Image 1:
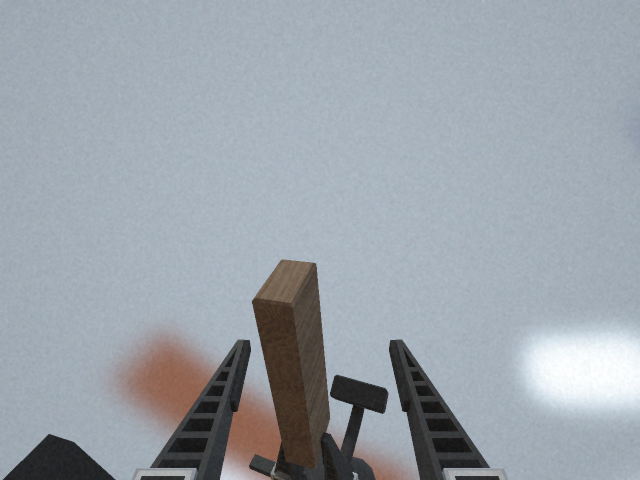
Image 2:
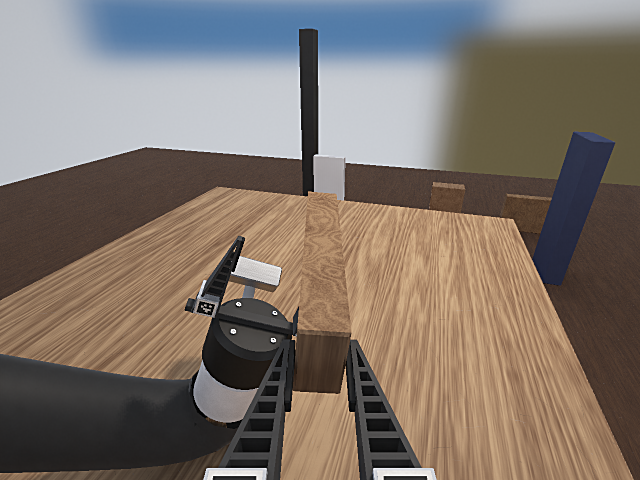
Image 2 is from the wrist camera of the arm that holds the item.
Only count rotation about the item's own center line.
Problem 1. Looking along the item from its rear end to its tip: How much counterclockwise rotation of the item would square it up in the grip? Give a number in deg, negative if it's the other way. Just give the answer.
5.1

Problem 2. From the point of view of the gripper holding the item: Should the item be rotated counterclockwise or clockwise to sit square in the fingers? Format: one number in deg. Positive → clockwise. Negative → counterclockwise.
-5.1

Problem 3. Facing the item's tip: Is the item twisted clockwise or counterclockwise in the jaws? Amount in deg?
counterclockwise, 5.1°

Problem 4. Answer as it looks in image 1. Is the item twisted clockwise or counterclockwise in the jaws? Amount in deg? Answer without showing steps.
counterclockwise, 5.1°
